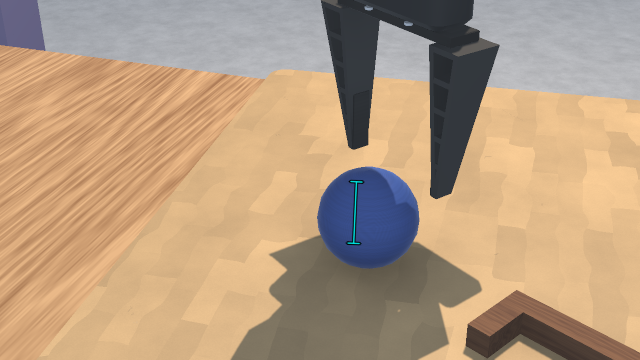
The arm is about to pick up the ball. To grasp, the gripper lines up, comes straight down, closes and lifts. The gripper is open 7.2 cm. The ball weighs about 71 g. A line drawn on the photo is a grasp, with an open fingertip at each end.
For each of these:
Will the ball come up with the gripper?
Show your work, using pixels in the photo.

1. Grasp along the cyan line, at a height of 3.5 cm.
Open fingertips: (353, 243) and (356, 181)
Way in: clear.
The fingers overlap it by 2.6 cm from their tips.
Width at the pads: 5.8 cm
Once gripped, the pads press on it about 10° from head-on.
Weight: about 71 g
Center of mass: (368, 217), 0.8 cm horizontally from the middle of where it's gripped
The pads can hold that.
Answer: Yes
